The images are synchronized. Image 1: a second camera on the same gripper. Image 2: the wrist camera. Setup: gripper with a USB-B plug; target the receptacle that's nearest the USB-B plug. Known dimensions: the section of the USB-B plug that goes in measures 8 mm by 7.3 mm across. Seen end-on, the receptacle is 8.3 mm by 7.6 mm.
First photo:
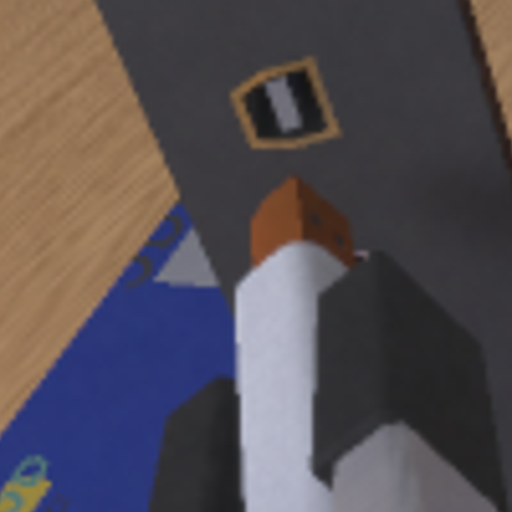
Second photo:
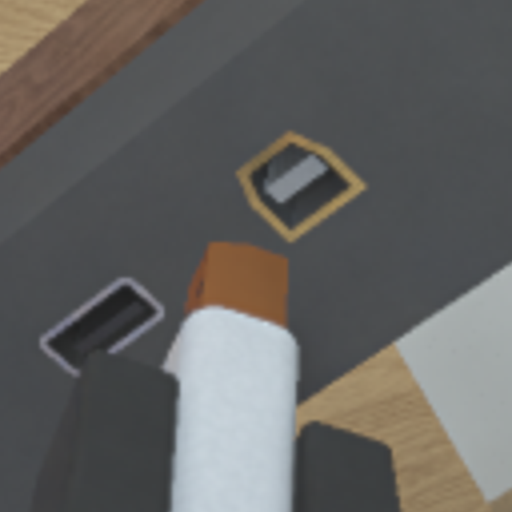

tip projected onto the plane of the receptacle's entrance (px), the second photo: [247, 210]
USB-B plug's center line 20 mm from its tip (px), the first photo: [312, 355]
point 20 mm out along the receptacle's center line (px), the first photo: [286, 226]
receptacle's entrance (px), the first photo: [283, 108]
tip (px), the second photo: [236, 276]

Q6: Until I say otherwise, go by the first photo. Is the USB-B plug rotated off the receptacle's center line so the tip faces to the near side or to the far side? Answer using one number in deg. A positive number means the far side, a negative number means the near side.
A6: 1
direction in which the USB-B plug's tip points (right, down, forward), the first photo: [-0.11, -0.42, 0.90]

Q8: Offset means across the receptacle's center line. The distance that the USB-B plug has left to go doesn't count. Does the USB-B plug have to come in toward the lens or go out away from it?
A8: in

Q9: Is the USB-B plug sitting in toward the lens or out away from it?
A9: out

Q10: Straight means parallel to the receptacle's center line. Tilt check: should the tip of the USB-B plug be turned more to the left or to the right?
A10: right

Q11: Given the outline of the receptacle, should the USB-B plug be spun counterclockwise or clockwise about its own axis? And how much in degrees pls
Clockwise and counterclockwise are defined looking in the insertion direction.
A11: 26° clockwise

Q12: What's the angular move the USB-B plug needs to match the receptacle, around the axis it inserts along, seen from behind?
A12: 26 degrees clockwise
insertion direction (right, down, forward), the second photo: [0.09, -0.42, 0.90]
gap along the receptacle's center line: 11.2 mm
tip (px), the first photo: [295, 217]
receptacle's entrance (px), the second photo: [295, 183]
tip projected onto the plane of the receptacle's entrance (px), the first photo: [293, 153]
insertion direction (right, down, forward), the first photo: [-0.06, -0.44, 0.90]

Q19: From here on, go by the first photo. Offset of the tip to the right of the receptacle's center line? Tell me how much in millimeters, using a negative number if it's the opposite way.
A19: 0.9
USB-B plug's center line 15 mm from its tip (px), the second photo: [225, 387]

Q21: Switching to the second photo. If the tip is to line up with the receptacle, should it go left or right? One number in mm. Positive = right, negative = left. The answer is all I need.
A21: 4.3

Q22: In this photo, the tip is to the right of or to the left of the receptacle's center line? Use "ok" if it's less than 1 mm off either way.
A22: left
